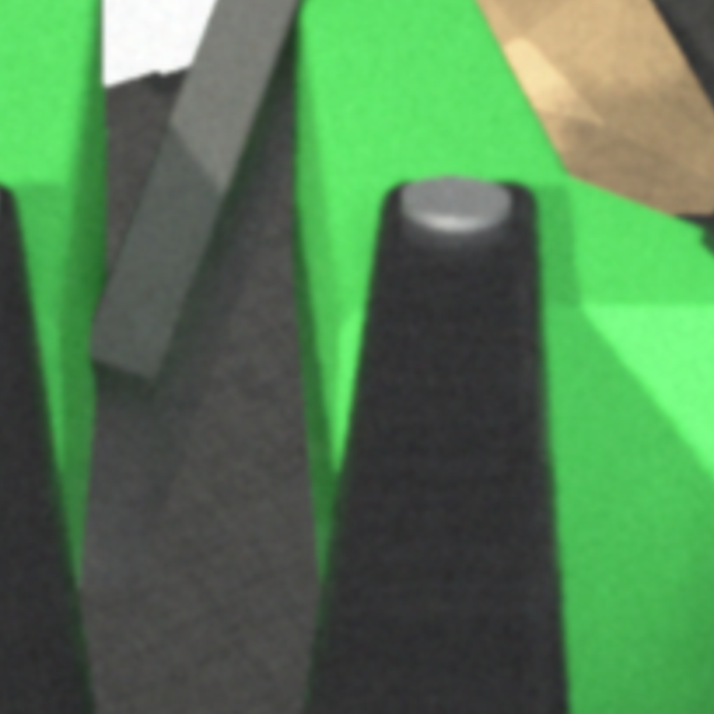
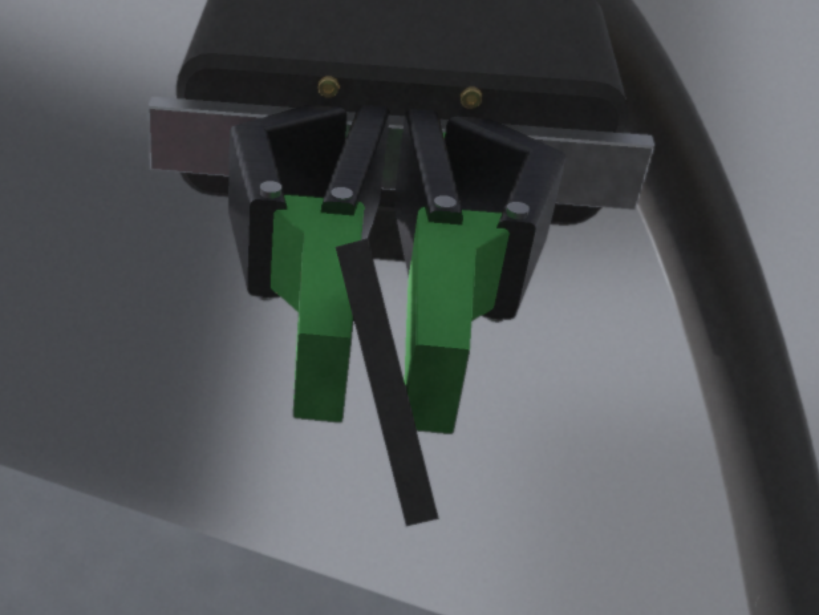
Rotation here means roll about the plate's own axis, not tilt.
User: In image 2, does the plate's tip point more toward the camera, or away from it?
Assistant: toward
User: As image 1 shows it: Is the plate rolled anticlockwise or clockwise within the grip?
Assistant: clockwise
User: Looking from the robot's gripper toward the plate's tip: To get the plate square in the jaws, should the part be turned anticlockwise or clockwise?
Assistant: anticlockwise
